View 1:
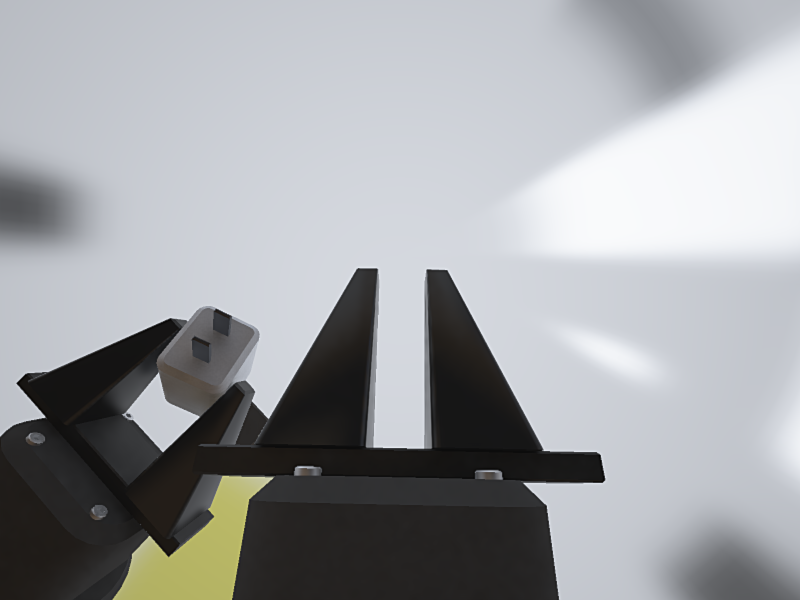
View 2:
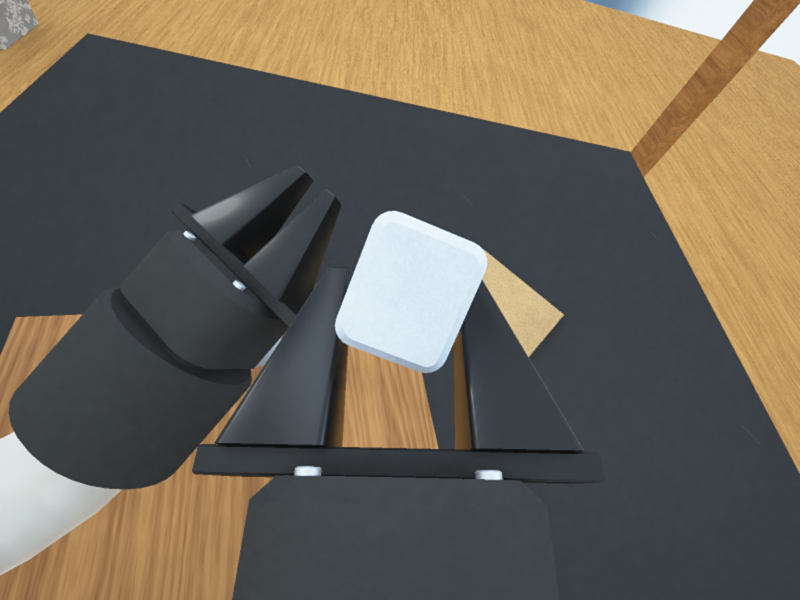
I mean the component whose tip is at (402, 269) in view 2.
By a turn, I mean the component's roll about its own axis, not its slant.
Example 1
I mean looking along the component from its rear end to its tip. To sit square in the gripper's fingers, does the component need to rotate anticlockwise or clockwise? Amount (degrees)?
21° anticlockwise

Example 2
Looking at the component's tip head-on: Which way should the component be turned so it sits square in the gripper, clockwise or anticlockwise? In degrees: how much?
21° clockwise

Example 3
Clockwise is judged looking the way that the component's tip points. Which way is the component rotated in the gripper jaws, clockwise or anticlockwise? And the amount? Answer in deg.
21° clockwise

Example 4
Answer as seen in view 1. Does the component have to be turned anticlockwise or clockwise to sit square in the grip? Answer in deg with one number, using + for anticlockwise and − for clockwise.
-21
